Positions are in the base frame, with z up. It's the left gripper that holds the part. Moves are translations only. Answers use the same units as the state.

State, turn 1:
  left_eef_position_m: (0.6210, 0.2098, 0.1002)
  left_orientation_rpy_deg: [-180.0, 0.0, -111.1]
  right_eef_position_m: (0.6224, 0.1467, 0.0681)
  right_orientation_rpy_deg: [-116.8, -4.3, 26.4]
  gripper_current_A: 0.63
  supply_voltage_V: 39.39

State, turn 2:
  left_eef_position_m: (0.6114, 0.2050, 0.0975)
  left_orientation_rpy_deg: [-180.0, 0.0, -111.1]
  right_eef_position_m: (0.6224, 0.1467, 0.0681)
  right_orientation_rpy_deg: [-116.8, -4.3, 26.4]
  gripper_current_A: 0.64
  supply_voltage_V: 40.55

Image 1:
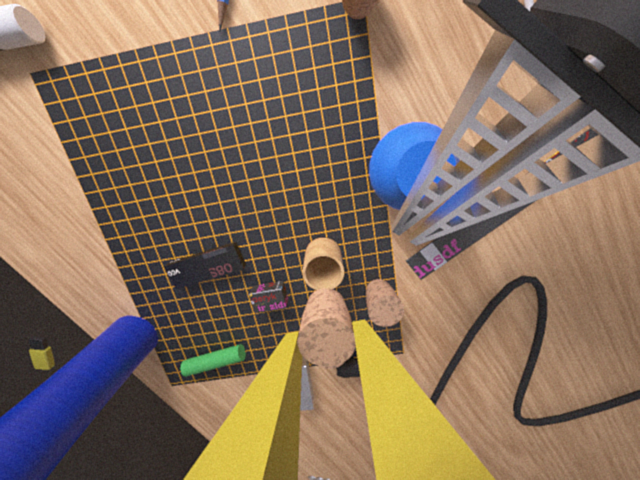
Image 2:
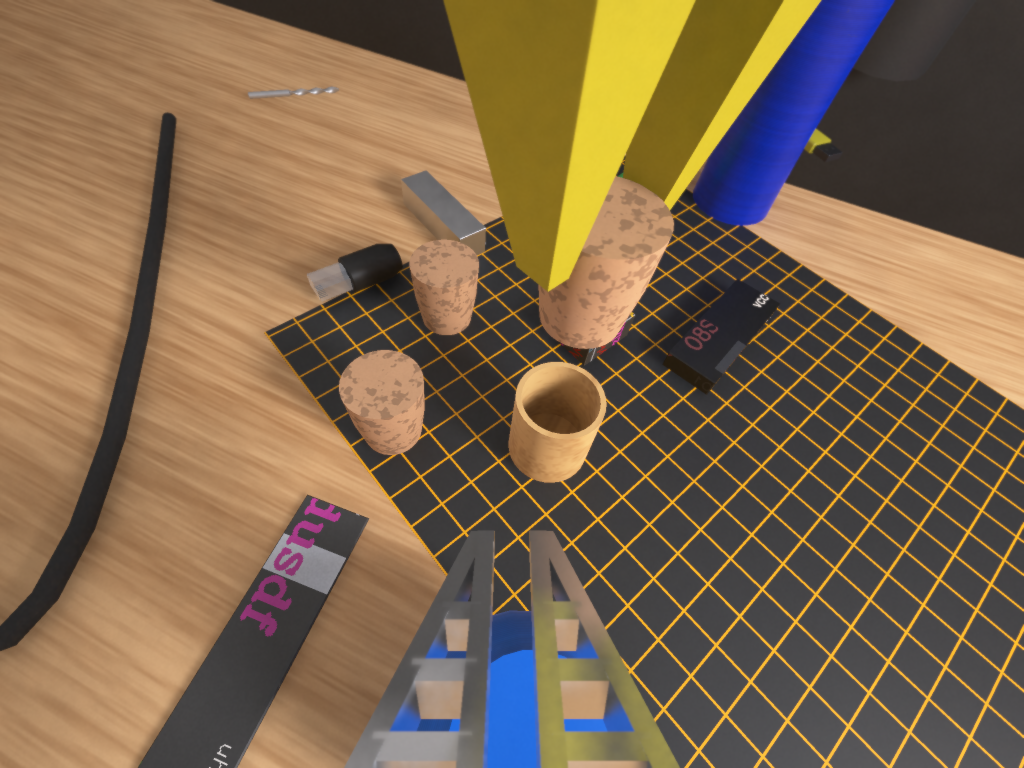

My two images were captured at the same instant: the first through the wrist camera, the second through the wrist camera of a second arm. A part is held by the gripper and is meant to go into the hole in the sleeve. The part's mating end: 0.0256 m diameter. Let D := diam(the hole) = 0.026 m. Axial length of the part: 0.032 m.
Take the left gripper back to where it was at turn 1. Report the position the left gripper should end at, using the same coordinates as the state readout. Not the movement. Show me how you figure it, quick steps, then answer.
Now at (0.6114, 0.2050, 0.0975)
Move by (0.0096, 0.0048, 0.0027)
x: 0.6114 + 0.0096 = 0.6210
y: 0.2050 + 0.0048 = 0.2098
z: 0.0975 + 0.0027 = 0.1002
Final answer: (0.6210, 0.2098, 0.1002)
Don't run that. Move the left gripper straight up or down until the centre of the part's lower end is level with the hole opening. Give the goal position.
(0.6114, 0.2050, 0.0567)
